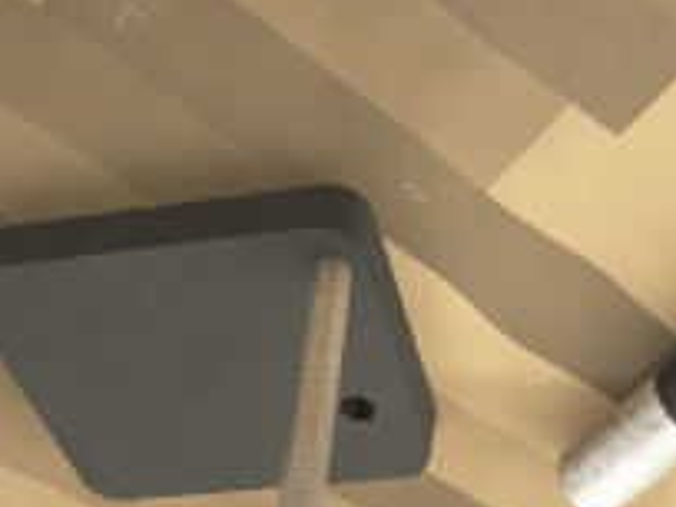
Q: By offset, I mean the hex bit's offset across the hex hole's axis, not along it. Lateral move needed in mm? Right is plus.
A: 8.8 mm
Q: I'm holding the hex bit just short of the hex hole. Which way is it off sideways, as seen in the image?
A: Left.
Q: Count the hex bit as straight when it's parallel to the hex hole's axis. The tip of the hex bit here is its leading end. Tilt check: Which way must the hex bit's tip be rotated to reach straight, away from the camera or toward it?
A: The tip must be rotated 3° toward the camera.
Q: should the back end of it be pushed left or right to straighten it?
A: left
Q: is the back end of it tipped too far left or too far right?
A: right
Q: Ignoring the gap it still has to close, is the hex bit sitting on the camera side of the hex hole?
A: Yes
